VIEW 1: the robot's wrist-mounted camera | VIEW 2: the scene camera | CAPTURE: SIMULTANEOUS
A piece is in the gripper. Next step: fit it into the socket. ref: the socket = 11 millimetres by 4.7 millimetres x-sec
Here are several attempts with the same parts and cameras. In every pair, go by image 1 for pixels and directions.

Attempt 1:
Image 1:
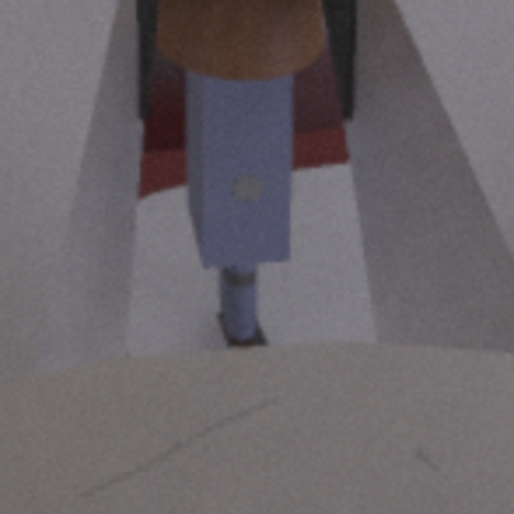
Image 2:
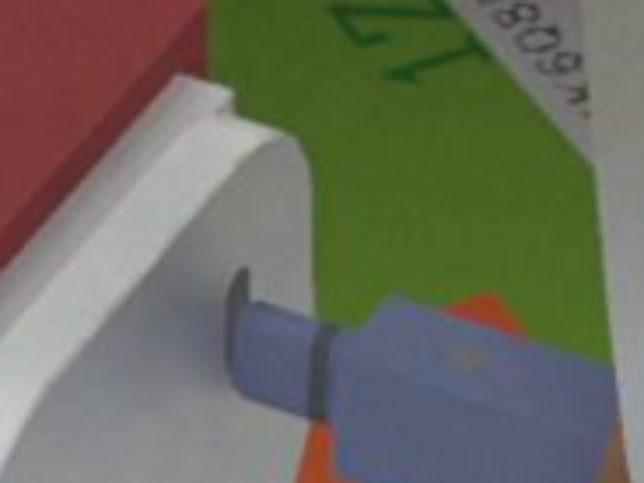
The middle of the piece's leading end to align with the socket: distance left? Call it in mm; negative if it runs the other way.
-0.8

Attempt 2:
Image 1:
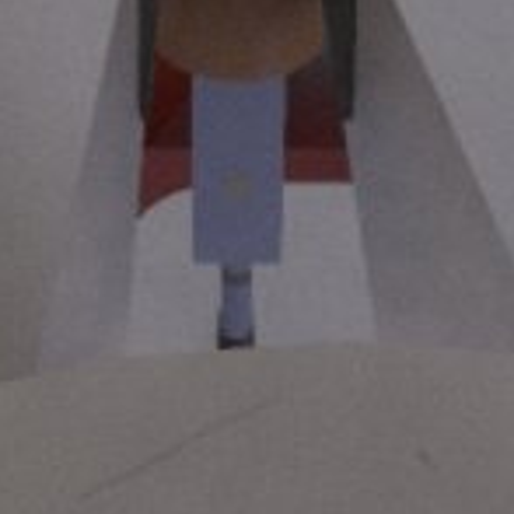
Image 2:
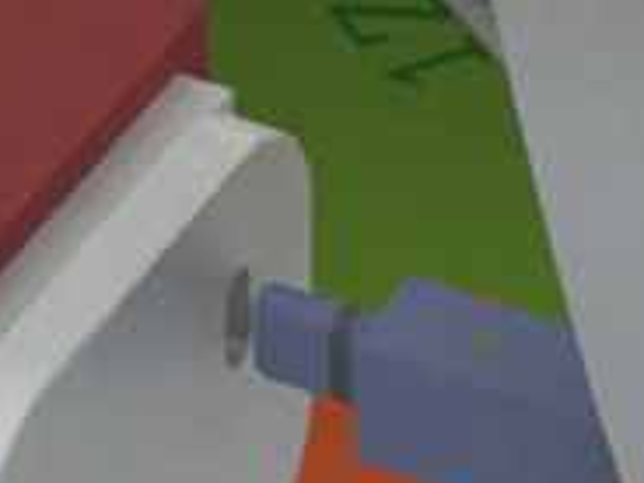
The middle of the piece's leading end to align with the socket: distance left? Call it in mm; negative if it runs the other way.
0.0

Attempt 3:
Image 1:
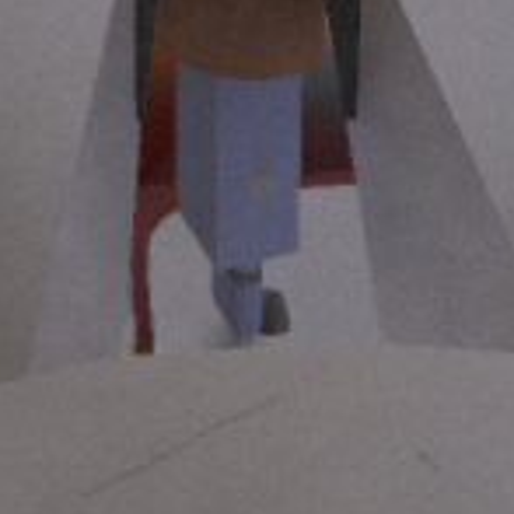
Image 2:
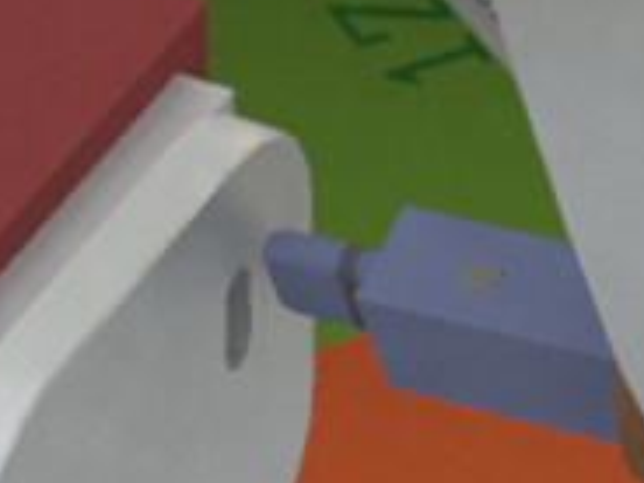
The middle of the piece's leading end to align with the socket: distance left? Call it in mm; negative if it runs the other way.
-4.1

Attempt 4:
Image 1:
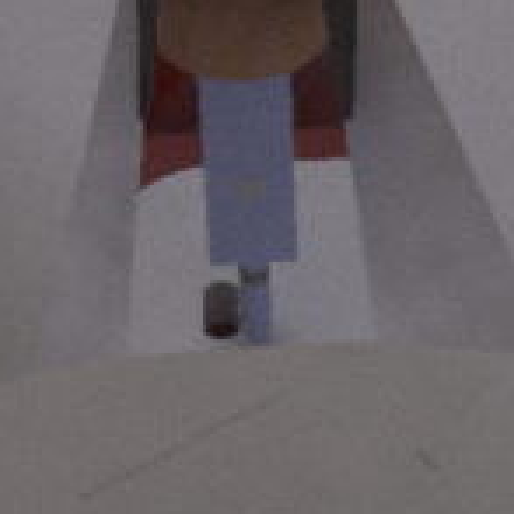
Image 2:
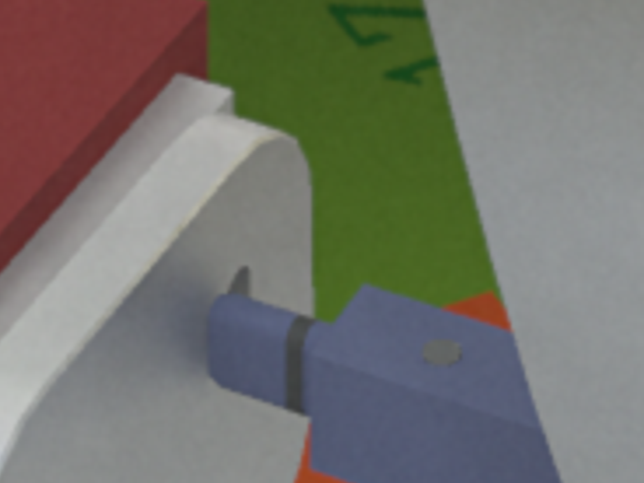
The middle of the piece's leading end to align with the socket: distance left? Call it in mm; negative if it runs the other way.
4.2
